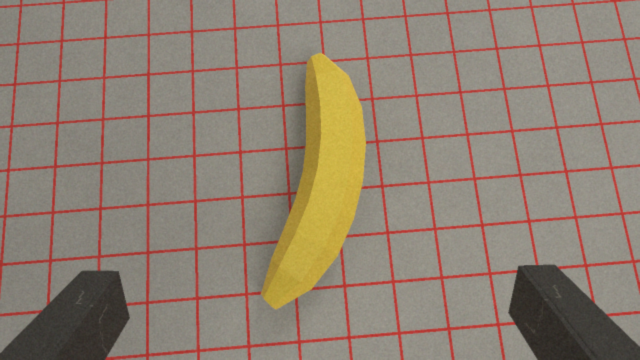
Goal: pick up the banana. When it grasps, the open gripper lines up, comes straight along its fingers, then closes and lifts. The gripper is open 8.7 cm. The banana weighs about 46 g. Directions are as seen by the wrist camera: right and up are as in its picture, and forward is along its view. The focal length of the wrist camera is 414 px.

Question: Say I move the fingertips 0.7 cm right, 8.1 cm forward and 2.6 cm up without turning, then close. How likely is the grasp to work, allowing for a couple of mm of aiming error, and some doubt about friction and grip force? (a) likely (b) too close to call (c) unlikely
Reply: b

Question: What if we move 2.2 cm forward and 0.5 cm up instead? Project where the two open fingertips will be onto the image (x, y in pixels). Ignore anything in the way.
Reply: [162, 253] and [475, 249]

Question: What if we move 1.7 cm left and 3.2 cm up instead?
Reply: [49, 150] and [437, 145]

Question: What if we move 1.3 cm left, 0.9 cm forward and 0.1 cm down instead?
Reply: [92, 288] and [444, 284]

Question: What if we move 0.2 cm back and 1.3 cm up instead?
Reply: [120, 239] and [517, 234]
